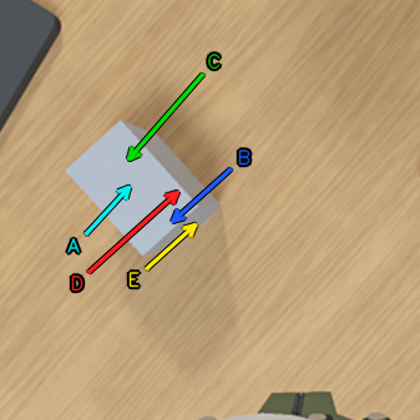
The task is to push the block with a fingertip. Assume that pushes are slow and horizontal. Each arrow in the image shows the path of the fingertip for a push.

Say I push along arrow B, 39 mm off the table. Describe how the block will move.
It slides, and turns clockwise by about 35° (seen from above).
